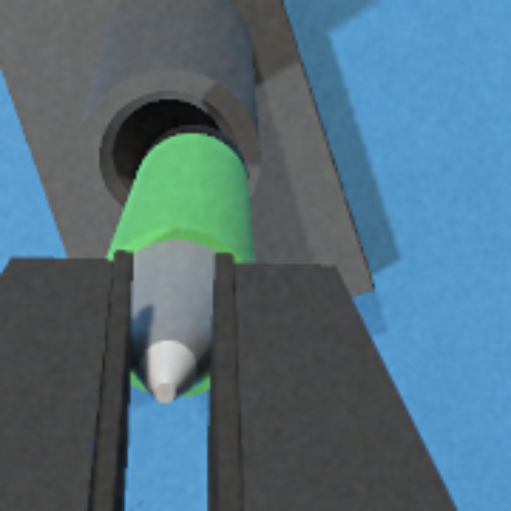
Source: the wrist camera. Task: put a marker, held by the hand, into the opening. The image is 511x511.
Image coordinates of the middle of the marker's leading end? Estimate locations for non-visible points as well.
[193, 179]
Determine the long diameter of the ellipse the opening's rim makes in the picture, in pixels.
114 px
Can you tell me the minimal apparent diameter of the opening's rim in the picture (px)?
109 px
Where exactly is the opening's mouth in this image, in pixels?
[168, 158]
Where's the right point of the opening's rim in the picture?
[226, 160]
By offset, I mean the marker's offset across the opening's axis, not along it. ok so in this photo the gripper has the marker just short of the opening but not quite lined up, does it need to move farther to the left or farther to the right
farther to the left
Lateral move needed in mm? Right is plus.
-3 mm
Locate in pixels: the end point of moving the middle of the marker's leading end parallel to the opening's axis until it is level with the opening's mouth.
[194, 158]
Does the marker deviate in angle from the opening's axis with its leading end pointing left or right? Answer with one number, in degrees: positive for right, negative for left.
1.2
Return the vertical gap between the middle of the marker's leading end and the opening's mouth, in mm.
8 mm
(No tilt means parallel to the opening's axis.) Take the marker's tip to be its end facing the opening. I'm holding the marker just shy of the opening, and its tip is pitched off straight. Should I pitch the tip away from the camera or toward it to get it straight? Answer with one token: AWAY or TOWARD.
TOWARD
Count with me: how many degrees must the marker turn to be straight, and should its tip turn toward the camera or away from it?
12.0 degrees, toward the camera.
